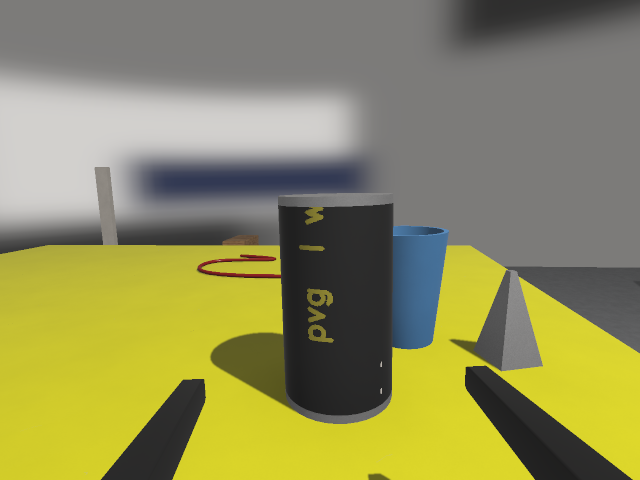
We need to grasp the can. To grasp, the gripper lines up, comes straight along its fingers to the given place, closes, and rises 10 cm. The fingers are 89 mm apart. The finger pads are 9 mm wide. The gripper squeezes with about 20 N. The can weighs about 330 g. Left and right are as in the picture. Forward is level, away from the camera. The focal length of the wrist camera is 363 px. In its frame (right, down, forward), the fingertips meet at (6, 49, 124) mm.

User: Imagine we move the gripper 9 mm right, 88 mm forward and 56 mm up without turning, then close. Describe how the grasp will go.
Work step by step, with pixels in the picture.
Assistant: Open fingertips: (264, 206) and (423, 202)
Their height above the table: 117 mm
Way in: clear.
The fingers overlap it by 24 mm from their tips.
Width at the pads: 62 mm
Once gripped, the pads press on it about 20° from head-on.
Weight: about 330 g
Center of mass: (336, 296)
The pads can hold that.
Answer: It's held firmly, and lifts cleanly.

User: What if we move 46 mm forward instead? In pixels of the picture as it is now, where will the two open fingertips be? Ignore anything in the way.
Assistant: (236, 333) and (426, 325)

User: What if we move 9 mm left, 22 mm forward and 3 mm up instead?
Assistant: (200, 350) and (422, 341)
